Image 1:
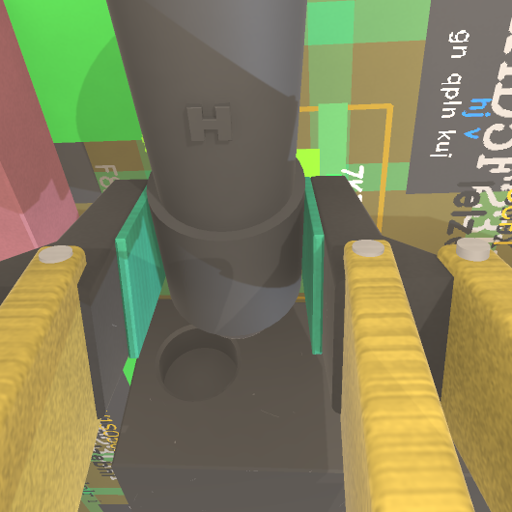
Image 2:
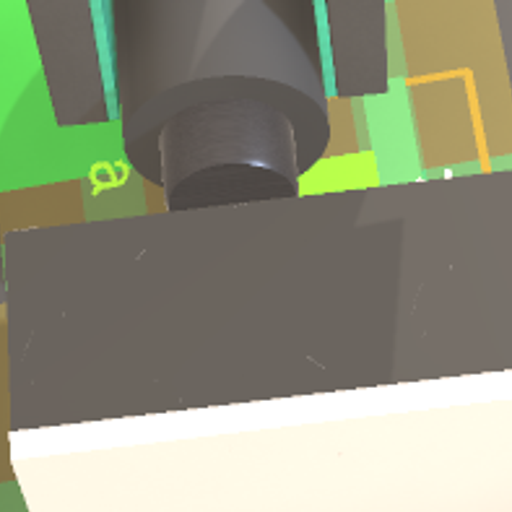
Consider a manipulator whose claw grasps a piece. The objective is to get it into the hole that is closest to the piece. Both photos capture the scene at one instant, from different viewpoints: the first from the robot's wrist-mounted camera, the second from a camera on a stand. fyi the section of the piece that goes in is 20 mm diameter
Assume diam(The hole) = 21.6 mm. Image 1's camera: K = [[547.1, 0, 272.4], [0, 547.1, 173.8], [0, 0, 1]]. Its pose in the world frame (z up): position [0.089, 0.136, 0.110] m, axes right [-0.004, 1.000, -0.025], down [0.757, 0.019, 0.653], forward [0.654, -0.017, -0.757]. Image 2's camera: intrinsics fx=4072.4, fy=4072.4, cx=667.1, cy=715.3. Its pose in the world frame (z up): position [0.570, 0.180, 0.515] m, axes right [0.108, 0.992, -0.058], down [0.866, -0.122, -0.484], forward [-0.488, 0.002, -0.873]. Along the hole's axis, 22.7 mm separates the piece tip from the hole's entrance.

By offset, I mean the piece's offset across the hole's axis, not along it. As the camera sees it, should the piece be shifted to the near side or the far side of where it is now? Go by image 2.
the near side
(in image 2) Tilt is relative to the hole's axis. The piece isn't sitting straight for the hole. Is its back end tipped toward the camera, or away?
Toward
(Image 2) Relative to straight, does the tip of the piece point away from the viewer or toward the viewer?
away
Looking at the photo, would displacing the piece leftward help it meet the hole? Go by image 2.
Yes
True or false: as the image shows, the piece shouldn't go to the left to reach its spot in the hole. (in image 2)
False
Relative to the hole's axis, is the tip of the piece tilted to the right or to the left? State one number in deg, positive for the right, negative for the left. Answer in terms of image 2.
1
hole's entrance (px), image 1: (198, 359)
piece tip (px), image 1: (238, 304)
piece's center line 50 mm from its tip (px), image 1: (223, 152)
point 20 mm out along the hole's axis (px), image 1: (191, 317)
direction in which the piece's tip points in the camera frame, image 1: [0.01, 0.73, 0.68]
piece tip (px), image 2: (232, 201)
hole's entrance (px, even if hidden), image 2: (159, 328)
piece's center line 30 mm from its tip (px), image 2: (217, 37)
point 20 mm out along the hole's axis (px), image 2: (153, 217)
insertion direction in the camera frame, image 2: [0.11, 0.87, -0.49]
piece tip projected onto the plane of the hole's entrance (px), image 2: (241, 326)
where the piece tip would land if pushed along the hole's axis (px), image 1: (241, 354)
